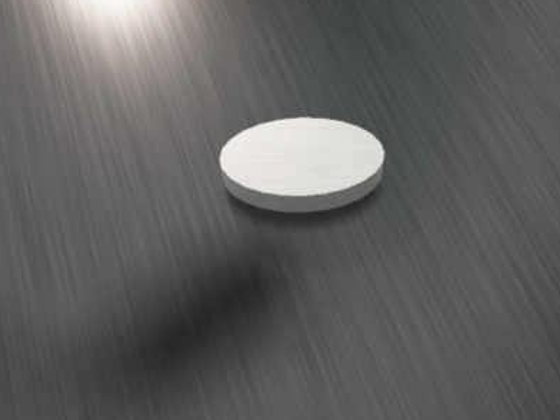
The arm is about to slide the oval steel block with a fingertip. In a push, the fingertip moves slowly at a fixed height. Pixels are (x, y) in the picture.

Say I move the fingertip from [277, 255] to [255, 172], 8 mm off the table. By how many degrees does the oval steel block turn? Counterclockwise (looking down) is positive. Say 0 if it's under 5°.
-33
